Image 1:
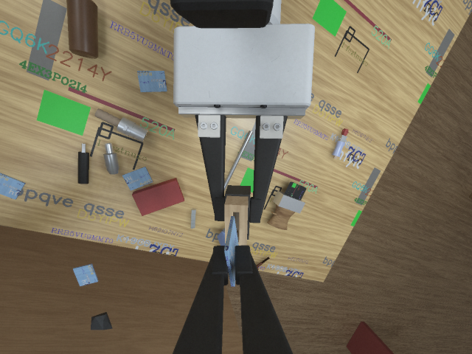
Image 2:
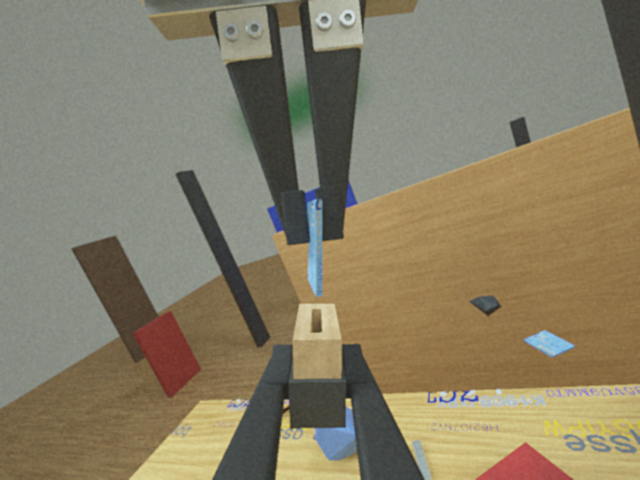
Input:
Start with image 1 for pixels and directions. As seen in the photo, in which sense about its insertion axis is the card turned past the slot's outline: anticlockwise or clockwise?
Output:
anticlockwise
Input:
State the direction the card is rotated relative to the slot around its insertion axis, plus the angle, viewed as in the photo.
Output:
counterclockwise, 8°
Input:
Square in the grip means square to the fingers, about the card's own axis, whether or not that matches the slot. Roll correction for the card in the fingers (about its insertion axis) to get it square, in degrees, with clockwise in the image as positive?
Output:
8°
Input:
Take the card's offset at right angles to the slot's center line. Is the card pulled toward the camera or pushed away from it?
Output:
pulled
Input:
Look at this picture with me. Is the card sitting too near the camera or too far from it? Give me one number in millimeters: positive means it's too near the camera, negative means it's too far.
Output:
+7.6 mm
